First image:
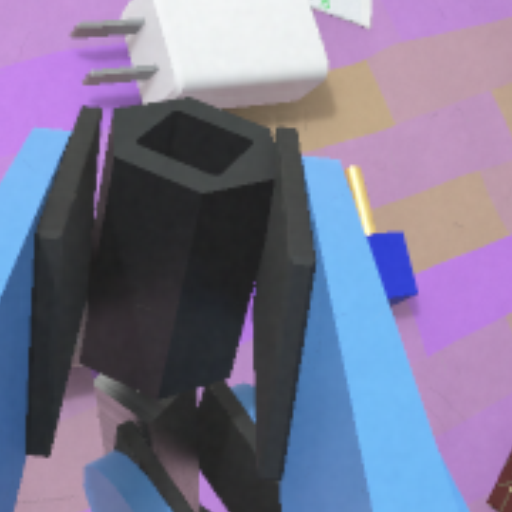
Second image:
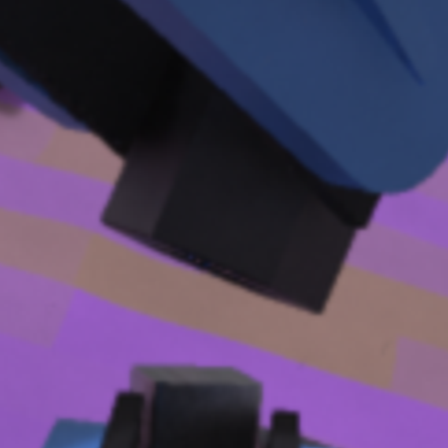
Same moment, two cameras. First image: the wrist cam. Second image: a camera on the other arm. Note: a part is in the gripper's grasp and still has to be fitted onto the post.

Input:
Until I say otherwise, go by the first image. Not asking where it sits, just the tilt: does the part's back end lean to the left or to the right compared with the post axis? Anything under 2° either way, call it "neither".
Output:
Right
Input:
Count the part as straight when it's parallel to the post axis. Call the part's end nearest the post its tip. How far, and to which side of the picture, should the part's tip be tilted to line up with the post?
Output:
12° to the right
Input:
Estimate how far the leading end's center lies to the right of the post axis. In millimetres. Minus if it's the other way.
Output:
1.3
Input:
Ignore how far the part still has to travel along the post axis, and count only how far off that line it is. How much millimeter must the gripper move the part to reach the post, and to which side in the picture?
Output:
1.3 mm to the left
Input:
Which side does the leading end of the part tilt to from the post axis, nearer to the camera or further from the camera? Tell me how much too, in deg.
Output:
Nearer, 16°
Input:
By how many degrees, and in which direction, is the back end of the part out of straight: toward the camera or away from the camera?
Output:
16°, away from the camera
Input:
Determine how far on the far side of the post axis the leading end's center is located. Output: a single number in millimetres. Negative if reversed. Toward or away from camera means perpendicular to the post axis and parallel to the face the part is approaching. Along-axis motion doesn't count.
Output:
-1.2
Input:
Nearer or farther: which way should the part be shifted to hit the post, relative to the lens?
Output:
Farther
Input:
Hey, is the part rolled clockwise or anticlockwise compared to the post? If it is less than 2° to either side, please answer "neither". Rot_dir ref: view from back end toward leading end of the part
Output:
Anticlockwise
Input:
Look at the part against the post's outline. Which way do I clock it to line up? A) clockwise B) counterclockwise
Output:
A
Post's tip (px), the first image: (145, 378)
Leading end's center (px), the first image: (152, 345)
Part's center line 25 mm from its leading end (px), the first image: (190, 164)
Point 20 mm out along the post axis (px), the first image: (137, 281)
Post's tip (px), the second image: (195, 374)
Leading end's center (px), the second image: (209, 269)
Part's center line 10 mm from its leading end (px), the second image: (256, 160)
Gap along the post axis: 9.1 mm
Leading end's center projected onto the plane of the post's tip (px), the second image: (201, 377)
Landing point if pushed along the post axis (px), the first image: (155, 386)
